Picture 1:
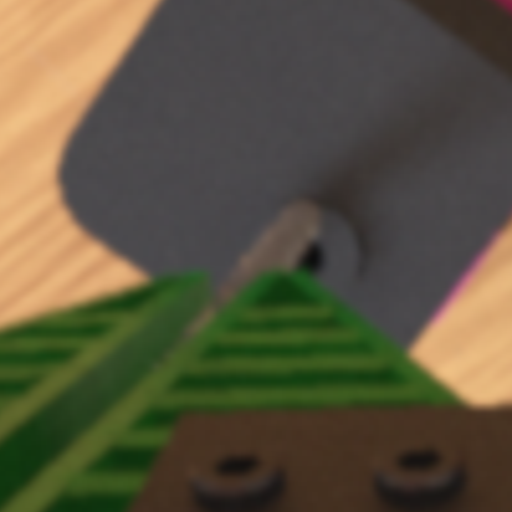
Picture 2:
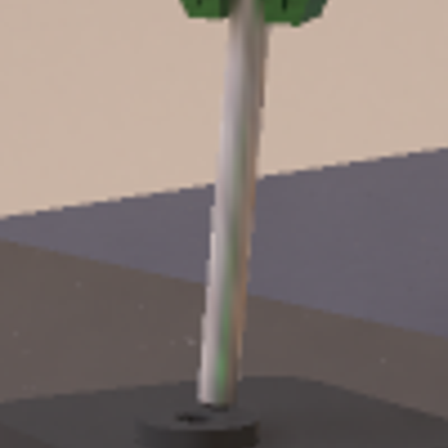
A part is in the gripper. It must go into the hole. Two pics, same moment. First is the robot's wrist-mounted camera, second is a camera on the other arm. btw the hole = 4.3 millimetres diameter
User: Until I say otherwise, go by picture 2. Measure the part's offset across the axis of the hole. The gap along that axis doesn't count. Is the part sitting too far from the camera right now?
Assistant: Yes
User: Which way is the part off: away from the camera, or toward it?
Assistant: away
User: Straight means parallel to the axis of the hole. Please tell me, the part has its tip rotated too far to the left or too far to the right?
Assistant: Too far to the left.
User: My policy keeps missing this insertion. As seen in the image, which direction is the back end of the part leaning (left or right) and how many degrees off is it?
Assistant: Right, 5 degrees
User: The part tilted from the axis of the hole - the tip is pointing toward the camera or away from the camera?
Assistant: away
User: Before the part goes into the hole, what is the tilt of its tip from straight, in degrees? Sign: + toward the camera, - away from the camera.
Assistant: -3°
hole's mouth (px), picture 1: (304, 257)
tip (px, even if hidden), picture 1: (303, 216)
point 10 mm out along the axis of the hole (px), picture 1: (280, 278)
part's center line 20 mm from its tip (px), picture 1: (272, 258)
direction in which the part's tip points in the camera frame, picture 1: [-0.05, -0.20, 0.98]
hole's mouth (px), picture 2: (198, 417)
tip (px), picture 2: (216, 406)
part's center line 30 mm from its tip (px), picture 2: (242, 108)
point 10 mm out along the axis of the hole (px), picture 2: (197, 319)
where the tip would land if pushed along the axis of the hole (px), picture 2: (216, 409)
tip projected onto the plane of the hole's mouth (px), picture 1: (304, 216)
